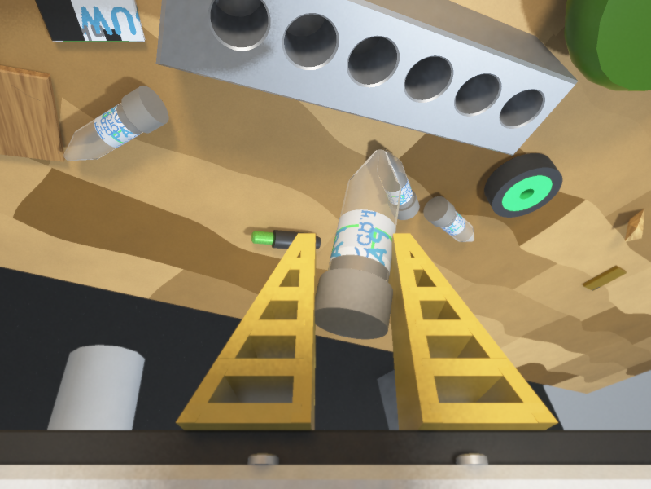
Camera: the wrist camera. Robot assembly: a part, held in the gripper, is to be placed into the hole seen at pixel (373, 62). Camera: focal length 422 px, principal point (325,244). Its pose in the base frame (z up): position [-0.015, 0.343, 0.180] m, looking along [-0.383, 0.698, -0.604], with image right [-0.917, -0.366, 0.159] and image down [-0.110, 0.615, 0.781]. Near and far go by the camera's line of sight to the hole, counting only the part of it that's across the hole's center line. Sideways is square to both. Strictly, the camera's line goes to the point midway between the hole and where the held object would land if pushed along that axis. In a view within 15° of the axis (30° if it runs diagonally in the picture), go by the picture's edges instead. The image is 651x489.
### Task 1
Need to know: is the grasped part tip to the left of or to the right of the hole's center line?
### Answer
left
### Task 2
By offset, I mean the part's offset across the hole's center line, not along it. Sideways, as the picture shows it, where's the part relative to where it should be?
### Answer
Too far left
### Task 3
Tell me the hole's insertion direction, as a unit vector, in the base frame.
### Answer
[0.00, 0.00, -1.00]
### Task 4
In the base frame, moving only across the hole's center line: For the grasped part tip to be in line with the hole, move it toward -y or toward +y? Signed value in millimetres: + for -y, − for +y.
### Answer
3.4
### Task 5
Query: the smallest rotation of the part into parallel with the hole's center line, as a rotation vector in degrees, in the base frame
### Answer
[14, -17, 0]
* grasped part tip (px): (380,154)
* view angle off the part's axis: 46.3°
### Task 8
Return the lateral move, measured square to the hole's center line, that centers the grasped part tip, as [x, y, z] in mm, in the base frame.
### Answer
[-8.6, -3.4, 0.0]
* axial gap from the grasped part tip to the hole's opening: 49.0 mm
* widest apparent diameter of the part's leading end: 13 px
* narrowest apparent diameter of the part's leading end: 9 px
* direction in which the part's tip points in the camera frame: [0.20, -0.84, 0.51]
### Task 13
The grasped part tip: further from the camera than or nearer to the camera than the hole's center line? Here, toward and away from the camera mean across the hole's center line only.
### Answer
nearer
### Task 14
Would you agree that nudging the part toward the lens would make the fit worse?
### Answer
Yes
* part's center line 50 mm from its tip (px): (350,314)
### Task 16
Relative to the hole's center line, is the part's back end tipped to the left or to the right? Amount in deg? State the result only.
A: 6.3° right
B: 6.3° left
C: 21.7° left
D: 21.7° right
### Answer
C
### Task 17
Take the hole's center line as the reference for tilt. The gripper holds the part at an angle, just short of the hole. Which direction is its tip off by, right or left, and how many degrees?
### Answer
Right, 21.7 degrees
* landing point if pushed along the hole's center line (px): (348,64)
